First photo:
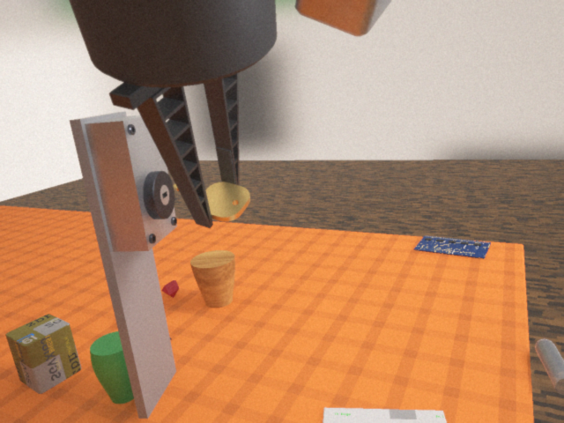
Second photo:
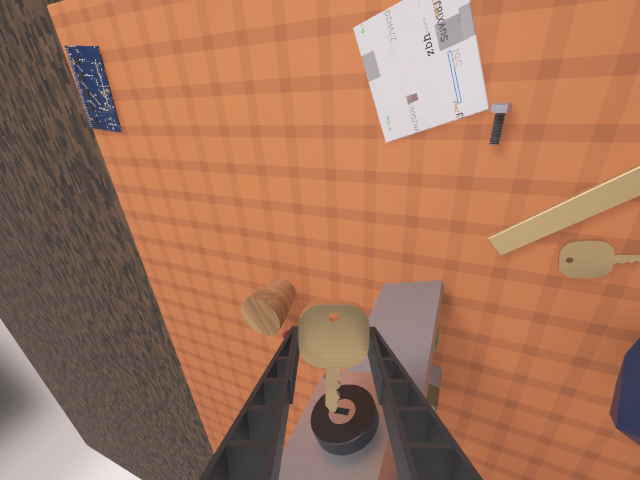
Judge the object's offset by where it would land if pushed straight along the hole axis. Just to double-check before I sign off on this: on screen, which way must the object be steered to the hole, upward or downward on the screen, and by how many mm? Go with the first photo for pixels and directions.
Downward, 4.9 mm

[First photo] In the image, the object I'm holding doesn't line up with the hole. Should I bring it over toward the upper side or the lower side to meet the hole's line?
lower

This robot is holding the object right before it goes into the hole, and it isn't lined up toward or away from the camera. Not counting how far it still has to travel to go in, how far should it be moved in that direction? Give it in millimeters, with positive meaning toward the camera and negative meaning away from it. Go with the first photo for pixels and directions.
-1.5 mm

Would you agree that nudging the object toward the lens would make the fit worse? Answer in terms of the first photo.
Yes

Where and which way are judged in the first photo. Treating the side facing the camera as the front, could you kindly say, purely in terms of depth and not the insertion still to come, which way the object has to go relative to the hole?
Toward the back

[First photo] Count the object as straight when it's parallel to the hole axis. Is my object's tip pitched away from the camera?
Yes.

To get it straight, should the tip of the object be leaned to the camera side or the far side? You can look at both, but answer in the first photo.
Lean it 10.8° to the camera side.

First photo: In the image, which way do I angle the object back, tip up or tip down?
Tip down

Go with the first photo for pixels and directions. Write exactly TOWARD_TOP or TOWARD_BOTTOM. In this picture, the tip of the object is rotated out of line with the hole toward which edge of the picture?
TOWARD_TOP

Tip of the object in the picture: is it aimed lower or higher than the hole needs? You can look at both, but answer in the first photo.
higher

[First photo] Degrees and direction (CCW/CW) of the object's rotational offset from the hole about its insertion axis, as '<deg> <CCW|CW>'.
25.6 CCW

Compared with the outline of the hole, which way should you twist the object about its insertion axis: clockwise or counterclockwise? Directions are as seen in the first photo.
Twist it clockwise.

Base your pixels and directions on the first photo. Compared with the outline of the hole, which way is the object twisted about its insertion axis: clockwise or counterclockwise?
It's twisted counterclockwise.
